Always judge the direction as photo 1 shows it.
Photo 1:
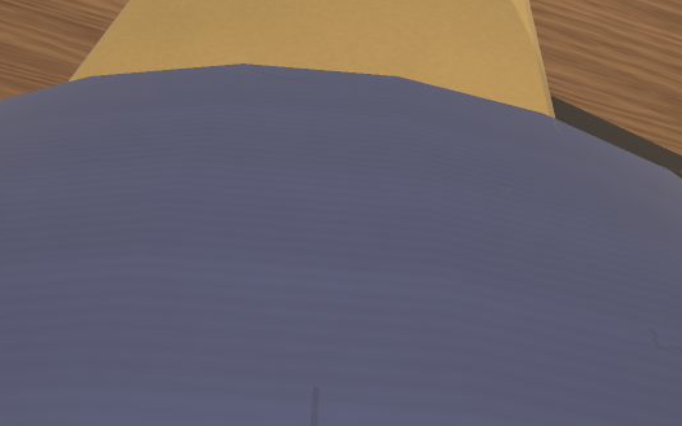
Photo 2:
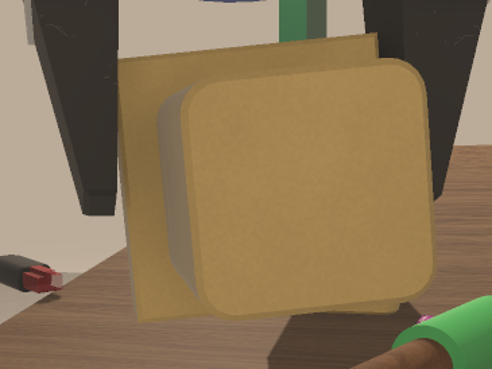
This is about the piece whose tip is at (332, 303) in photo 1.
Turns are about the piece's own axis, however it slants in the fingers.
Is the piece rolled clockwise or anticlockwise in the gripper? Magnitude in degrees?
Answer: clockwise, 7°
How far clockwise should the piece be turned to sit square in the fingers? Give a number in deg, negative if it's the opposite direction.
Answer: -7
